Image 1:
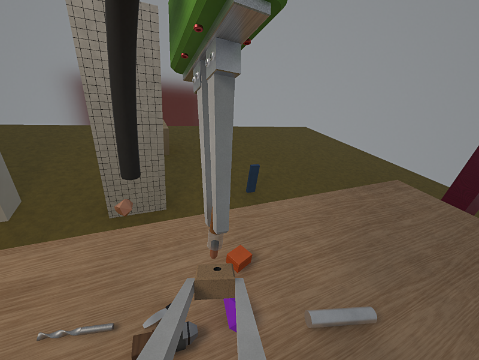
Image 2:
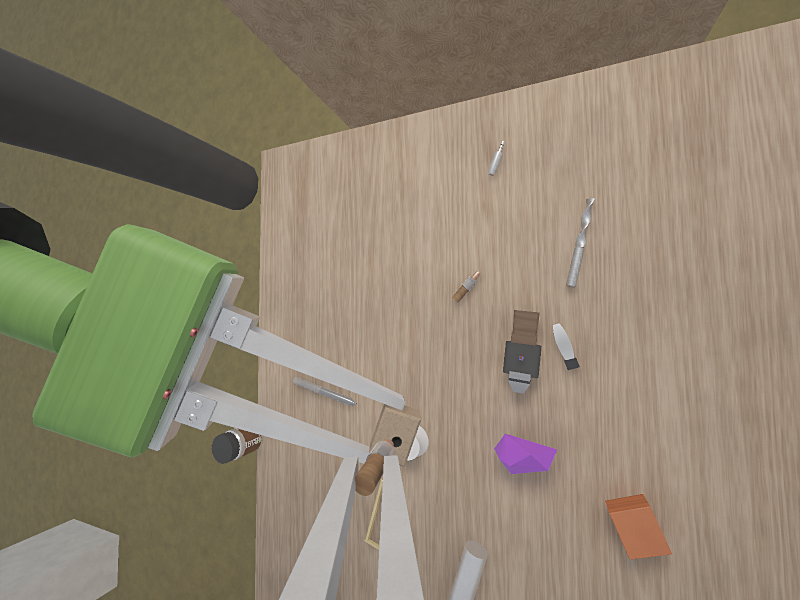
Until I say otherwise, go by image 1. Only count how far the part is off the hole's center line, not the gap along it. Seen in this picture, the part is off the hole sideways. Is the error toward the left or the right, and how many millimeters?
Toward the left, 3.1 mm
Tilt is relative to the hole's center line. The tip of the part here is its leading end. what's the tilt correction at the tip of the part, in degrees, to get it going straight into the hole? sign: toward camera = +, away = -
+14°
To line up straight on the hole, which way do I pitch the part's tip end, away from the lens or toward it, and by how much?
Toward the lens, 14°
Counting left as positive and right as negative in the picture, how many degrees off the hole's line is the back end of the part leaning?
-5°
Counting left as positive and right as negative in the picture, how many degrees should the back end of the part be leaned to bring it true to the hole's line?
5°
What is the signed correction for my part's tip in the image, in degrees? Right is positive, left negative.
5°
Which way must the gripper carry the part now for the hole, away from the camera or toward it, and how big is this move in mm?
Away from the camera, 5.5 mm.
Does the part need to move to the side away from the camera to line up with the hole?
Yes
